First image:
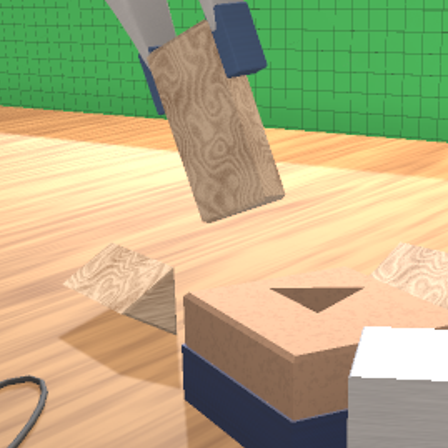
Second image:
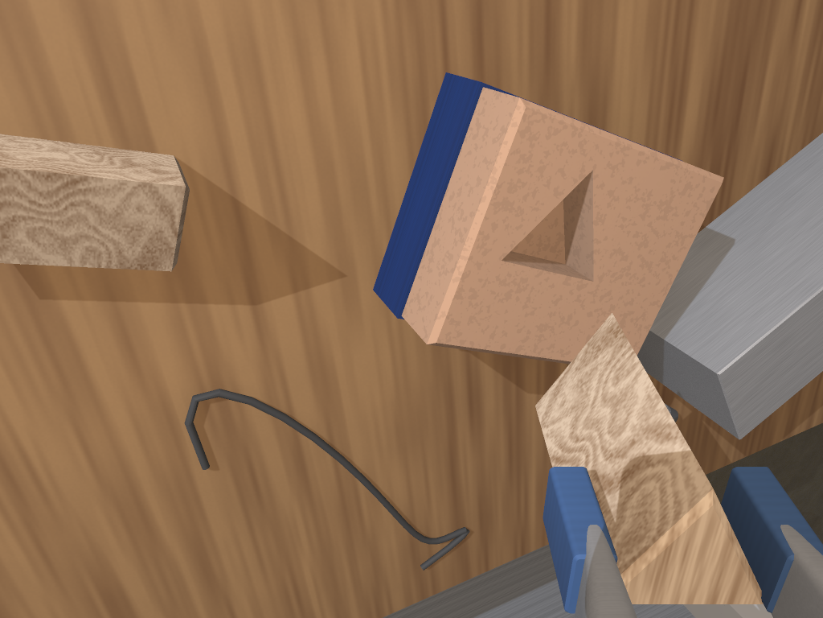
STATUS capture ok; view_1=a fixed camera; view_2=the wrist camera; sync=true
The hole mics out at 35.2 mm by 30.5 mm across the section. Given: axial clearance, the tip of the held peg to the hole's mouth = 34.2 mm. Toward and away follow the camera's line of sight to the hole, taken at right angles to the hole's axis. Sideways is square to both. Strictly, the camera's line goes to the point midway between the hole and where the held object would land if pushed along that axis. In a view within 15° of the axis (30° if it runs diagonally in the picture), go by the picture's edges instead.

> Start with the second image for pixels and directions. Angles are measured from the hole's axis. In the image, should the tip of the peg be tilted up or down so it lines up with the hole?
down
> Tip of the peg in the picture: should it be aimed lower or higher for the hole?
lower
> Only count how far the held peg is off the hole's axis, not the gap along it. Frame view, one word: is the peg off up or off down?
down
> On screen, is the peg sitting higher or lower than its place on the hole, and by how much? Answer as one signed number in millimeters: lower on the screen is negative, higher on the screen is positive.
-23.9 mm
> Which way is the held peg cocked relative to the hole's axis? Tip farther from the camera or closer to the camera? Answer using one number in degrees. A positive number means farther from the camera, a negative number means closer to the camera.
18
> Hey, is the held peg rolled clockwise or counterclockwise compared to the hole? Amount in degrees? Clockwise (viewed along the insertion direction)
21° counterclockwise
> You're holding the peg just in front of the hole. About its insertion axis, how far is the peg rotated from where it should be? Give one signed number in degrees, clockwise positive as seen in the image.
-21°
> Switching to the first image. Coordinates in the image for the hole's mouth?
(317, 295)
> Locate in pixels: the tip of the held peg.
(252, 207)
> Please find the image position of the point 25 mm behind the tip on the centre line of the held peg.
(228, 135)
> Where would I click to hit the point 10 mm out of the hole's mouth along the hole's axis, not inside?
(317, 268)
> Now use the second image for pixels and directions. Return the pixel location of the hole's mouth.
(563, 238)
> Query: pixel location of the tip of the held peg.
(600, 373)
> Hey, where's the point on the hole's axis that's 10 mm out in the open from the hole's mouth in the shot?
(585, 251)
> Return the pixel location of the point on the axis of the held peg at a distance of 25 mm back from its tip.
(630, 438)
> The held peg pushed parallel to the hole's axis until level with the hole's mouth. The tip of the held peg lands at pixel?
(526, 315)
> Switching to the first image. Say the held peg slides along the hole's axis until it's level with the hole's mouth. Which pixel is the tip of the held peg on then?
(254, 305)
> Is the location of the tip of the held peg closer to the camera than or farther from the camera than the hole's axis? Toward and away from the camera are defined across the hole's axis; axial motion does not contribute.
Closer
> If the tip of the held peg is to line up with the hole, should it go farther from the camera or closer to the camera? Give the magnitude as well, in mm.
10.4 mm farther
